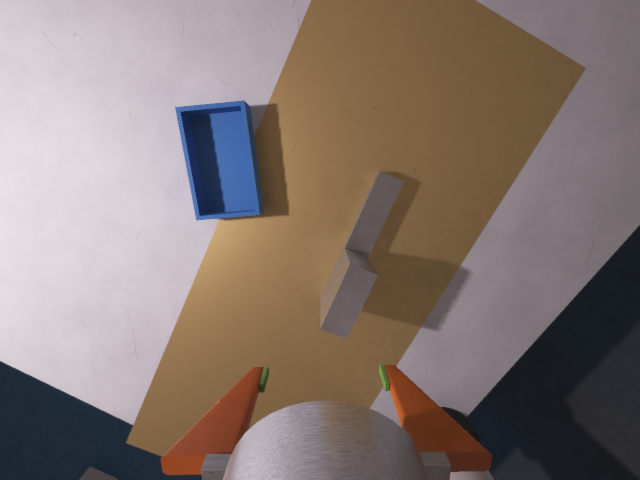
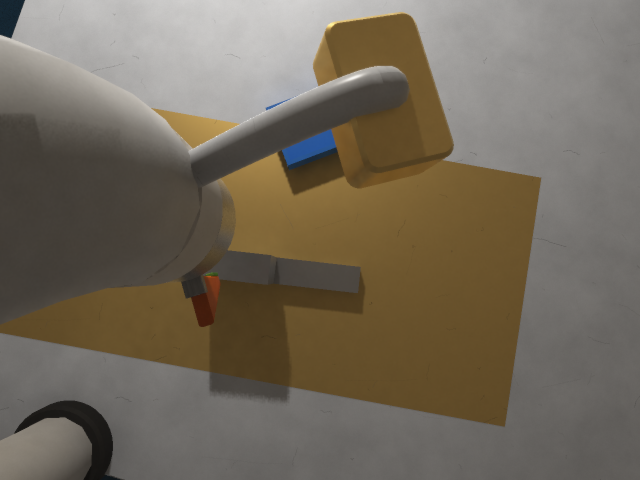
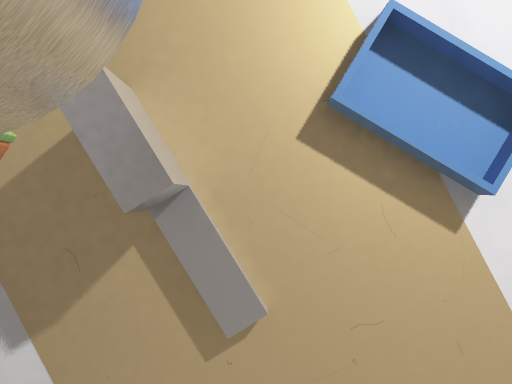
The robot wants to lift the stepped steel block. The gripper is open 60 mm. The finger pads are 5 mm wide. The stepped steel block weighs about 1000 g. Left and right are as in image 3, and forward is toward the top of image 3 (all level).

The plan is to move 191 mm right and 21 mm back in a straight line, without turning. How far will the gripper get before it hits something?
All the way
